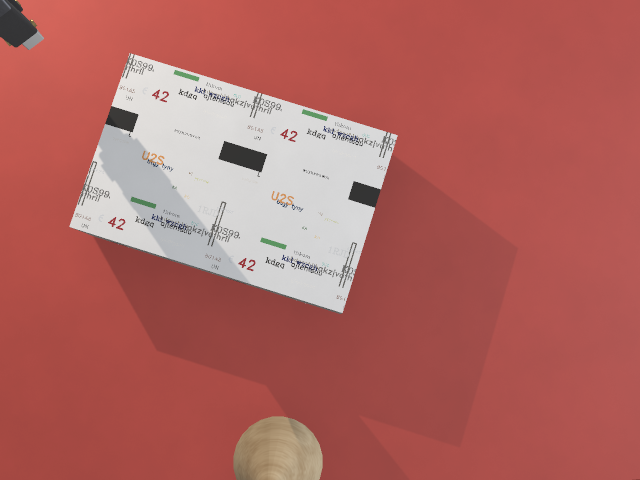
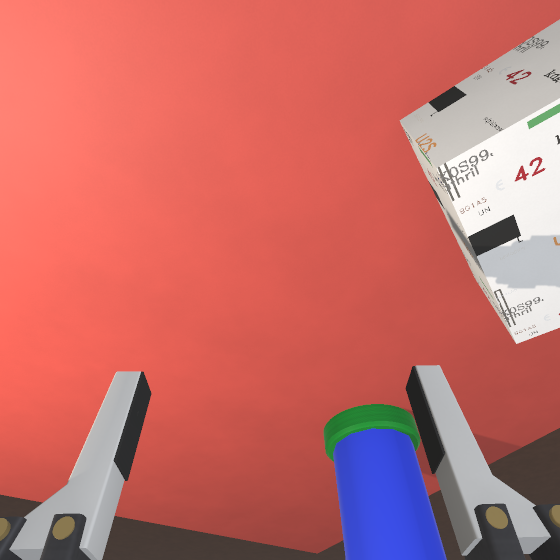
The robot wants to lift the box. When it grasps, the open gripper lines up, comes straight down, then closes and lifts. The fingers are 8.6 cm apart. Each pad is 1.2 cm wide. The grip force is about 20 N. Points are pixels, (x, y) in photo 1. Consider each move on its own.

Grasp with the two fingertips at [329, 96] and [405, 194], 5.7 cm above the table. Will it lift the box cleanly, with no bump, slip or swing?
No.

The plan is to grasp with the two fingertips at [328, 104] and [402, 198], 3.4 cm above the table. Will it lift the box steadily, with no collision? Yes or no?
No
